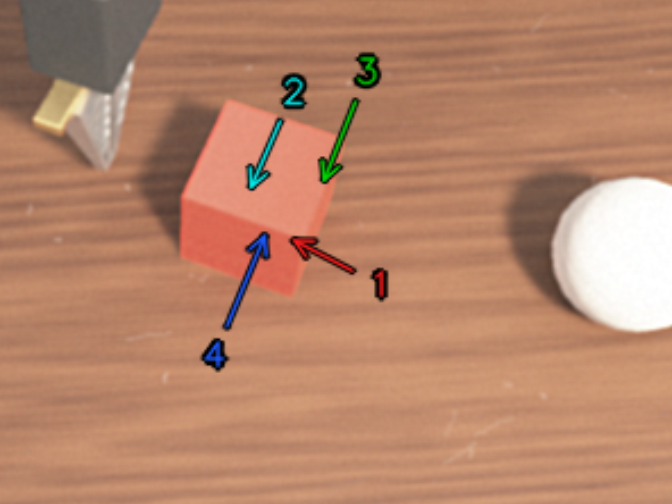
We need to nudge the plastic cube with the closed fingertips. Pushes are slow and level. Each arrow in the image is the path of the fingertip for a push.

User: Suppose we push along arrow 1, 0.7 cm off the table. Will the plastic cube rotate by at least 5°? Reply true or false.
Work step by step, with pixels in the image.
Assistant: The push goes from (352, 271) to (294, 240).
In the image, it goes mostly left.
The center of mass is at (260, 199). Projected to the push's height, it's at (257, 222).
The push's line passes through the center of mass.
Pushing left, through the center of mass, slides it with almost no turn.
Answer: false
